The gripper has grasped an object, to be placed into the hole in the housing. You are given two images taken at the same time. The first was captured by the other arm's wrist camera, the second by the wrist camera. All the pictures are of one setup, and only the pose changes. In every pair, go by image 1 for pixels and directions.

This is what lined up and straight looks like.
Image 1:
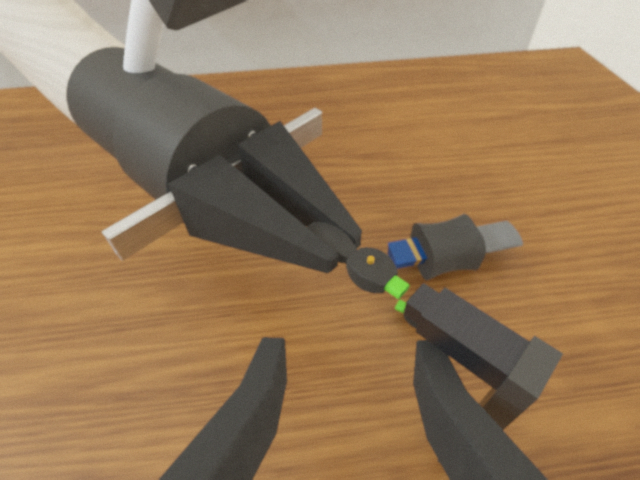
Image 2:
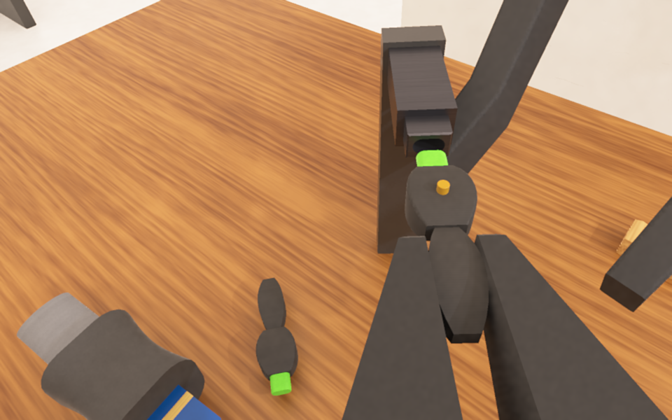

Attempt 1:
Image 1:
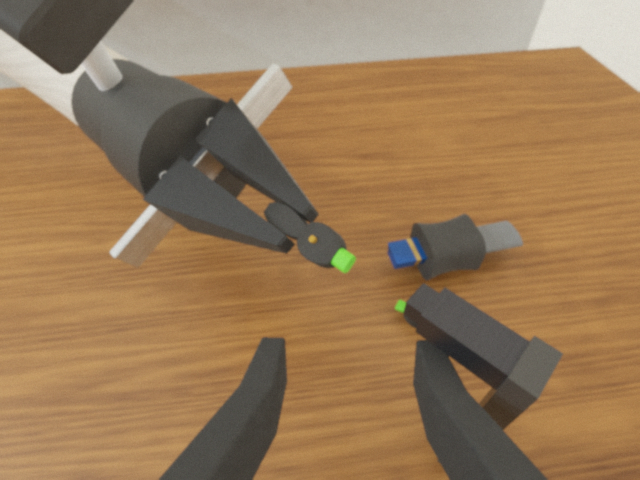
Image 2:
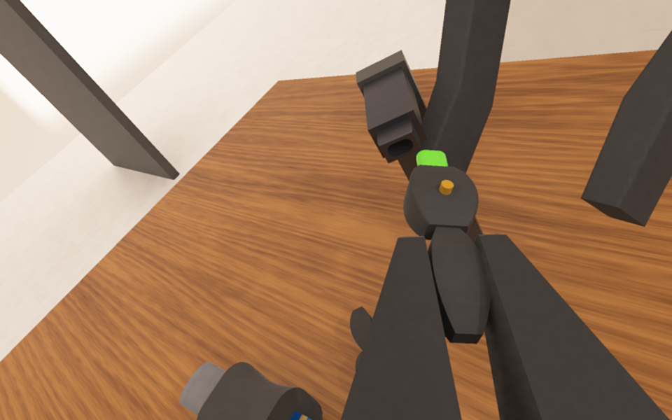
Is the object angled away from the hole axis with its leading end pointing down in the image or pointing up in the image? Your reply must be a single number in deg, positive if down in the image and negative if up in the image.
-0.1

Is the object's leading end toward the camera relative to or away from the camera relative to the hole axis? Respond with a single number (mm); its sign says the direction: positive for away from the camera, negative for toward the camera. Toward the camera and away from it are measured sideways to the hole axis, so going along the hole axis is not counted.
-12

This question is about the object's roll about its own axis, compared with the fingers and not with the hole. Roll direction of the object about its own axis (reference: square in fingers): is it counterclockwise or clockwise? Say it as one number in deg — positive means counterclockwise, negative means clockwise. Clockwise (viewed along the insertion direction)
-7.6

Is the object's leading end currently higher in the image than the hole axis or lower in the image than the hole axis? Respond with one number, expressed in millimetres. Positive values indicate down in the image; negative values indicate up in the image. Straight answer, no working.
3

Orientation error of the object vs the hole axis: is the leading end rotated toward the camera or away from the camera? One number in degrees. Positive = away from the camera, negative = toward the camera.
-7.3

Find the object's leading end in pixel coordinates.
(349, 264)

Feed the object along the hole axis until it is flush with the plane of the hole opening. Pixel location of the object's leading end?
(401, 300)

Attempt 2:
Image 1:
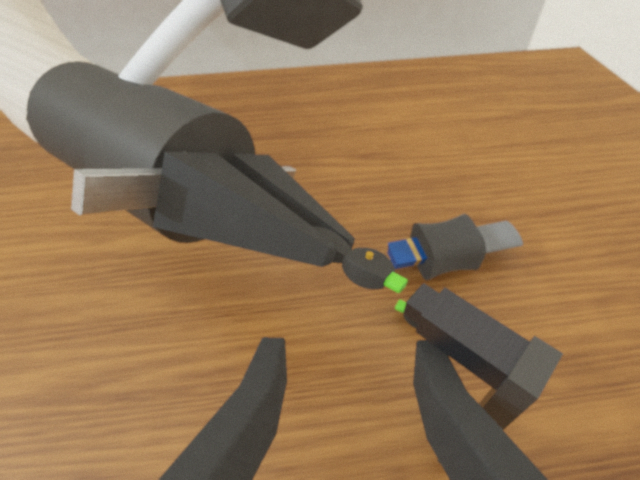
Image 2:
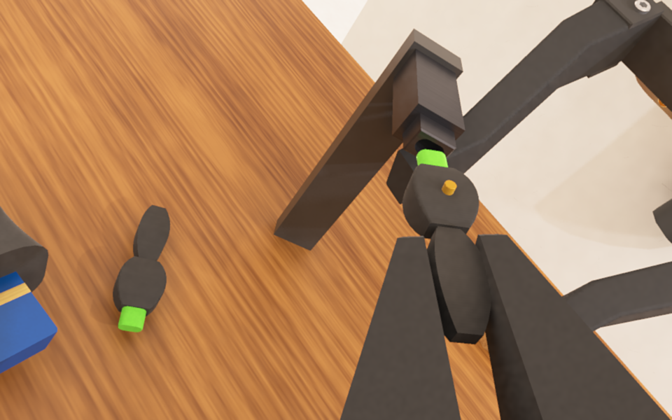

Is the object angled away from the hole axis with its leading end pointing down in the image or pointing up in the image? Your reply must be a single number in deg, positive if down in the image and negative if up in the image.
-5.8

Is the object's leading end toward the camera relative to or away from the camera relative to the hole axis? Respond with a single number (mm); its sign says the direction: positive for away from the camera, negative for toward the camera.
-1

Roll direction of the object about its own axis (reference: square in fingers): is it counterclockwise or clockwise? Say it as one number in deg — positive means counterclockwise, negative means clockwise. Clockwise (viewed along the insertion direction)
-14.0

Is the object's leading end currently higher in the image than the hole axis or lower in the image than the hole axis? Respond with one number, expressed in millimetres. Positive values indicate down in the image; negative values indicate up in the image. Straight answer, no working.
-1

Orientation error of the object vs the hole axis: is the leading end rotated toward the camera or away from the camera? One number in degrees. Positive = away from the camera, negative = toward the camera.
3.1

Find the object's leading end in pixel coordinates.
(403, 286)

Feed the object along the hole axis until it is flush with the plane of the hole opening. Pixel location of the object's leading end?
(414, 294)

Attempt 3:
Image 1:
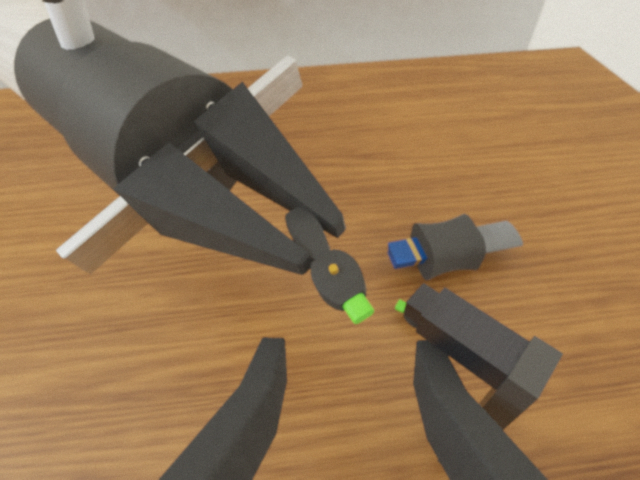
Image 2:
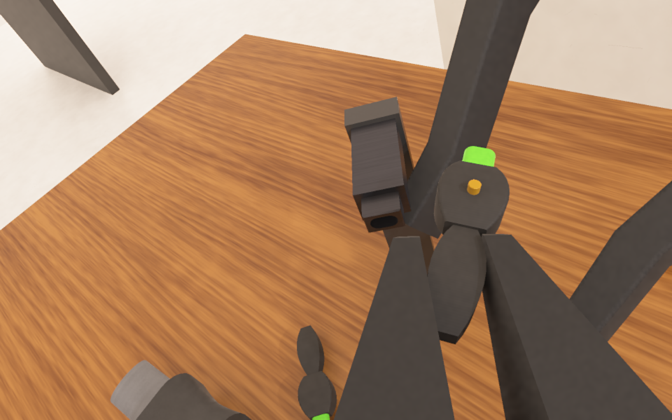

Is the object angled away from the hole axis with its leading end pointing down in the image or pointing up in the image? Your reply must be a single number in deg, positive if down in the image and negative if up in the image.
16.6

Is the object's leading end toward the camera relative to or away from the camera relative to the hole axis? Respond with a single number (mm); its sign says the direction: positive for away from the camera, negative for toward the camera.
-31

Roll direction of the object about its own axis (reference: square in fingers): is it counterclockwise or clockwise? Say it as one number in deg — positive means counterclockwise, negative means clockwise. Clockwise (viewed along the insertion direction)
0.6

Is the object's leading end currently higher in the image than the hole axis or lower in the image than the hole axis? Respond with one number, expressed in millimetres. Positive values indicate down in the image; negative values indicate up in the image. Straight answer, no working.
14

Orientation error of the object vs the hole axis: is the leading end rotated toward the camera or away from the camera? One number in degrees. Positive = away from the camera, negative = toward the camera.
-8.7

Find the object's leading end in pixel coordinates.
(364, 317)

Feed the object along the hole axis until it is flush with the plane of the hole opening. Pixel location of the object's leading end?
(368, 320)
